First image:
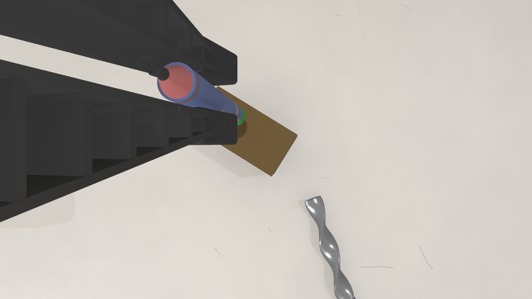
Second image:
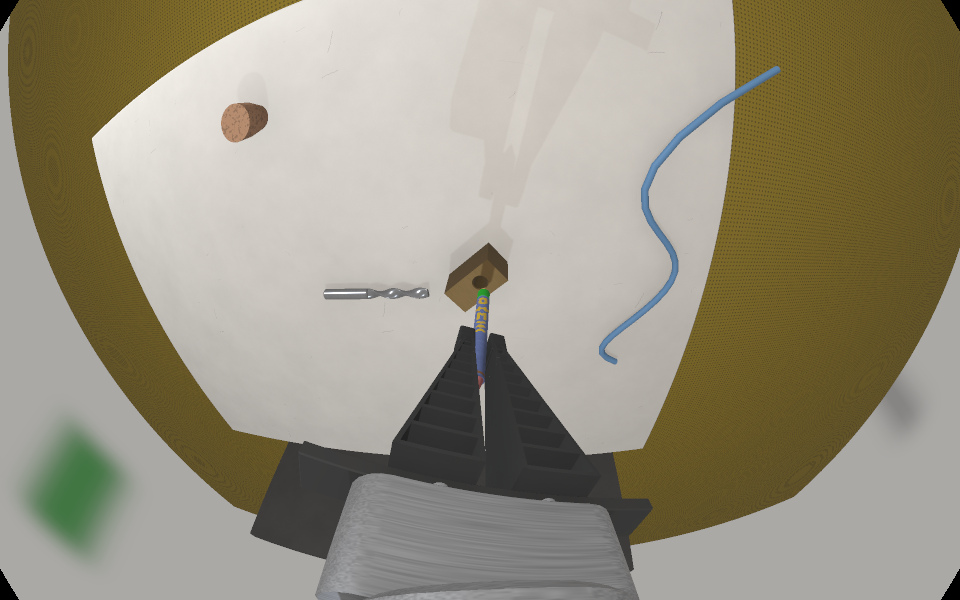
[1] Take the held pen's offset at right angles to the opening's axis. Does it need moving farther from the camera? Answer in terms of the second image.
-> No.

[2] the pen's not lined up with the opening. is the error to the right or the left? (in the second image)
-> to the right

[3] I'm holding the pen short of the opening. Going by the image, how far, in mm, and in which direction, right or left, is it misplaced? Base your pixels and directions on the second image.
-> 4 mm, right
